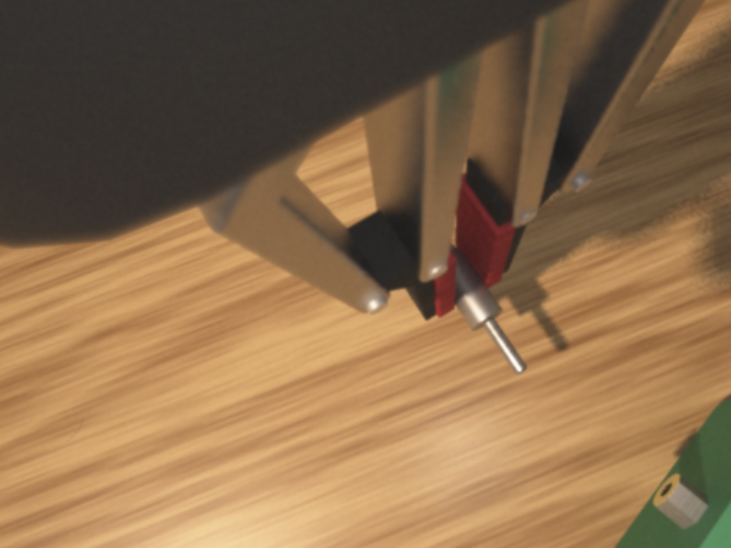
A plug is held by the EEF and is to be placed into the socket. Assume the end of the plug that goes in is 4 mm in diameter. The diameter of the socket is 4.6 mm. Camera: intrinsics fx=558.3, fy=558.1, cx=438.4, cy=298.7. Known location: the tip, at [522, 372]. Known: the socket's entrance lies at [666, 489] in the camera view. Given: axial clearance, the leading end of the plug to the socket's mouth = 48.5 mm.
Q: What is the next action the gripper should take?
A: Swing the plug's tail end 17 degrees toward the bottom of the picture and 3 degrees nearer to the camera, pivoting on its tip. Shift the plug 1.6 mm nearer to the camera. Then push it straight in.
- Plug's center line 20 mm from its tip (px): [484, 315]
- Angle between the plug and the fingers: 90 degrees
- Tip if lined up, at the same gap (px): [522, 372]
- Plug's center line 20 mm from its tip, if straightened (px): [468, 328]
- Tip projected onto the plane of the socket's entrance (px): [665, 487]
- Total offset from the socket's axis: 1.7 mm
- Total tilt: 17 degrees
